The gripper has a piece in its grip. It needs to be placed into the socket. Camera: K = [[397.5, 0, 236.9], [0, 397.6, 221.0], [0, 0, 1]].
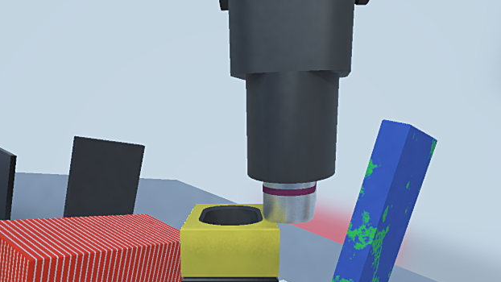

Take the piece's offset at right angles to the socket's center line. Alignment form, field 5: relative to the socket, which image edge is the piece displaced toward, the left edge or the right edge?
Right edge

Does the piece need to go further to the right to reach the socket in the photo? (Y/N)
N

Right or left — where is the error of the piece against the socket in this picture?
Right

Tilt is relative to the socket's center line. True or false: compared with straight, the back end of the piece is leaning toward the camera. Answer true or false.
true
